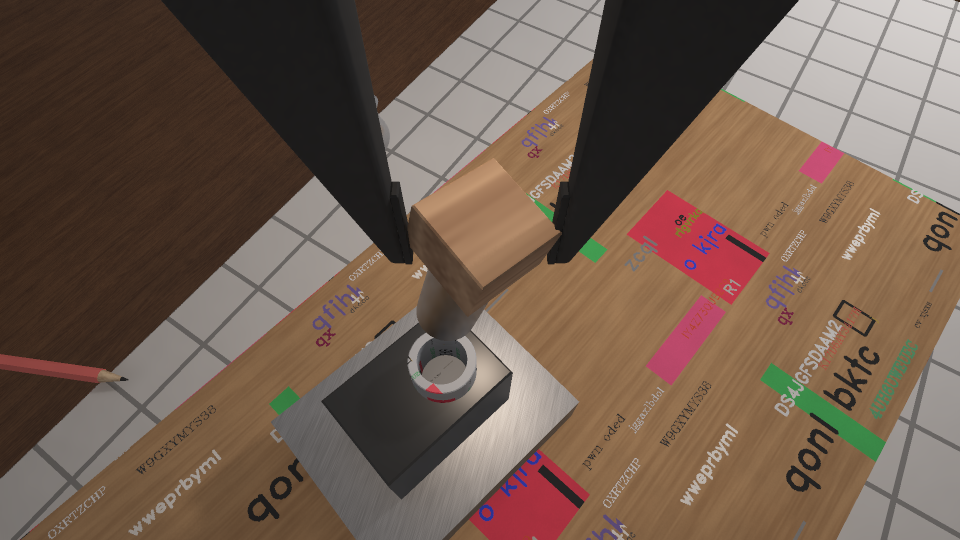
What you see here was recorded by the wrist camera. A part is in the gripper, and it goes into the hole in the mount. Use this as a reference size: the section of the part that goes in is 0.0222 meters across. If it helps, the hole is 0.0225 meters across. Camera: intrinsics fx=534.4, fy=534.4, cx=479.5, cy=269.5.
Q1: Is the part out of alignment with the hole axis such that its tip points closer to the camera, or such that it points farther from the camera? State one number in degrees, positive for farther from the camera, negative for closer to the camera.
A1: 7

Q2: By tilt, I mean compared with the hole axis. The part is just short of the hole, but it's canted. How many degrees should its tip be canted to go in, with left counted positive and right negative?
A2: -11°

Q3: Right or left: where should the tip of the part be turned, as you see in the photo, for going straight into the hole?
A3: right
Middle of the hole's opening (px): (441, 359)
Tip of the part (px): (446, 311)
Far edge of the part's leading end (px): (443, 284)
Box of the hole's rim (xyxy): [416, 336, 467, 384]
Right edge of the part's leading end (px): (475, 309)
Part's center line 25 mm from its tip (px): (458, 285)
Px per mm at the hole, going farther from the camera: 2.1
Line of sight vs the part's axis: 22°
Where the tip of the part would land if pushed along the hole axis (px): (452, 358)
